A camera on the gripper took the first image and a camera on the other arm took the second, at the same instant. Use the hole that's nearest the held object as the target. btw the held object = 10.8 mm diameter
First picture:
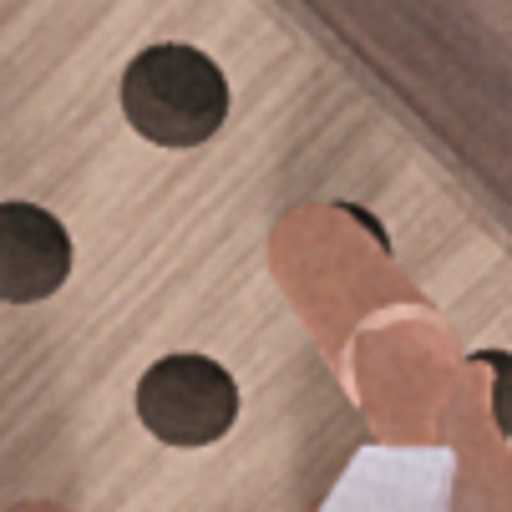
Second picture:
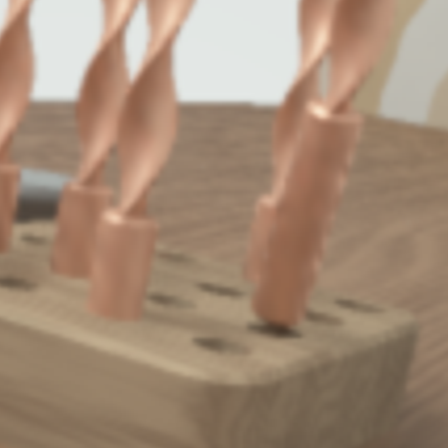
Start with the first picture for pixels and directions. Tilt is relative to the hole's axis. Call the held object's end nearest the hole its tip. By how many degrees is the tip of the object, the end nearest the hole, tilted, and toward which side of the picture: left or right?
11° to the left
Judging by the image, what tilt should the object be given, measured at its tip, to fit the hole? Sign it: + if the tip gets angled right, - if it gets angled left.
11°
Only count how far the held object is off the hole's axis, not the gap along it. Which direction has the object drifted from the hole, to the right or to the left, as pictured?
It has drifted to the left.
